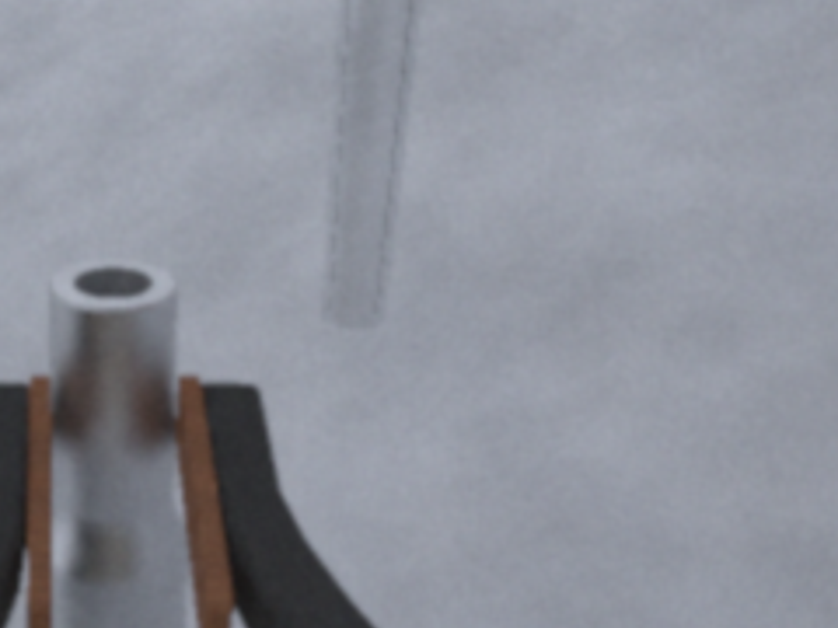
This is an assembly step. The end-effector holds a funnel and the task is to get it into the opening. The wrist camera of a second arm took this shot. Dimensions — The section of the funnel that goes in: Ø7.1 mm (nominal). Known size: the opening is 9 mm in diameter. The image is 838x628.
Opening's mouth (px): [112, 282]
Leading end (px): [352, 317]
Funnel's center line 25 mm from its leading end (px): [376, 43]
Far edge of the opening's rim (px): [116, 267]
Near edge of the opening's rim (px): [109, 298]
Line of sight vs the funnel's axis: 68°
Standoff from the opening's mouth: 7.2 mm
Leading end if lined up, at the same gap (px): [112, 221]
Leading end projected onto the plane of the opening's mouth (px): [346, 387]

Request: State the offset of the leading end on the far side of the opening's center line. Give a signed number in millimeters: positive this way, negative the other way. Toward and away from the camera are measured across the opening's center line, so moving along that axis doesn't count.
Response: -22.8

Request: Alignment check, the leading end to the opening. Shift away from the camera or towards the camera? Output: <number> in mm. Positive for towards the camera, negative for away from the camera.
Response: -22.8

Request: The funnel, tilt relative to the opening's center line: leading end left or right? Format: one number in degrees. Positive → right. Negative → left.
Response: -1

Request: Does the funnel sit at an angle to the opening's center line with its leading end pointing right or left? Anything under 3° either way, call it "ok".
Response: ok

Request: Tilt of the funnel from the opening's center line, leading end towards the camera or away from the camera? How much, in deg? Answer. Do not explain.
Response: Towards, 2°
